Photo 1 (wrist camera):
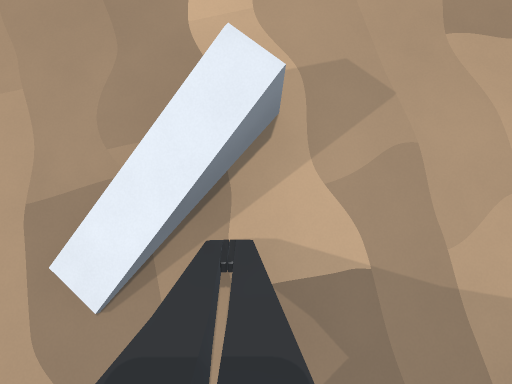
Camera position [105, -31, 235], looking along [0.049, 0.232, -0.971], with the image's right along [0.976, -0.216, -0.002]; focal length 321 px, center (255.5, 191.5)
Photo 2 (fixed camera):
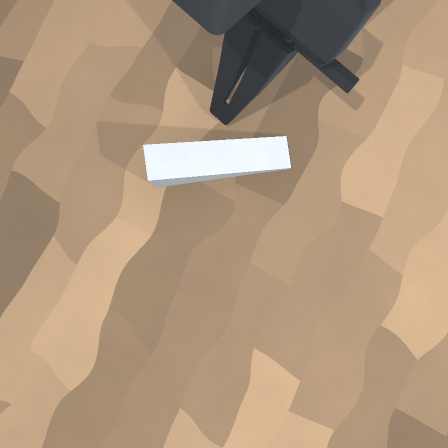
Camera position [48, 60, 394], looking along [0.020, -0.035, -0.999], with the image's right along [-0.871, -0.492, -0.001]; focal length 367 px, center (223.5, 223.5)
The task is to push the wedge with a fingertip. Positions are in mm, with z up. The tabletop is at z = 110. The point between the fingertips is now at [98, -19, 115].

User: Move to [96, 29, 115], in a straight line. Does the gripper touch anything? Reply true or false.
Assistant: true

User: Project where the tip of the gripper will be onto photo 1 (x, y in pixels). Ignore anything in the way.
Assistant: [202, 128]

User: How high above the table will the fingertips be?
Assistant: 5 mm

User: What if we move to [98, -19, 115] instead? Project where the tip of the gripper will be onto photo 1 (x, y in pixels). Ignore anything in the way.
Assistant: [230, 244]

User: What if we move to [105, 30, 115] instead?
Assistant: [224, 122]
